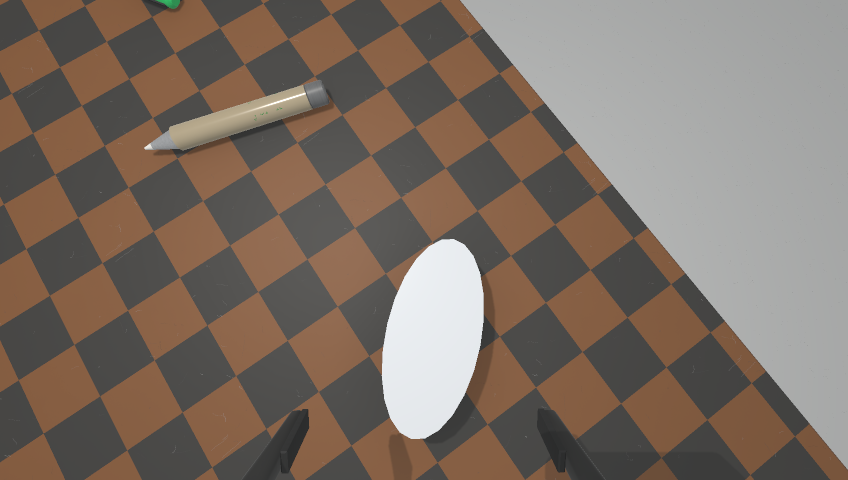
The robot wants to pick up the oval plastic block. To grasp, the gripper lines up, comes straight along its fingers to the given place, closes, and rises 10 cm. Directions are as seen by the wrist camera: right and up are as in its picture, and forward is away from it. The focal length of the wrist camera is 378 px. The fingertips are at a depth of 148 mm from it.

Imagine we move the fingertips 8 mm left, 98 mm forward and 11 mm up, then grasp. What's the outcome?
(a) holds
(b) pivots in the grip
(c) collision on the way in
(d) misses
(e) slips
a

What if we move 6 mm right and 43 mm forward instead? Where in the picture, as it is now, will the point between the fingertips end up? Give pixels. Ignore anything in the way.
(435, 377)

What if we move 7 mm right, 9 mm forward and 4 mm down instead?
(440, 417)
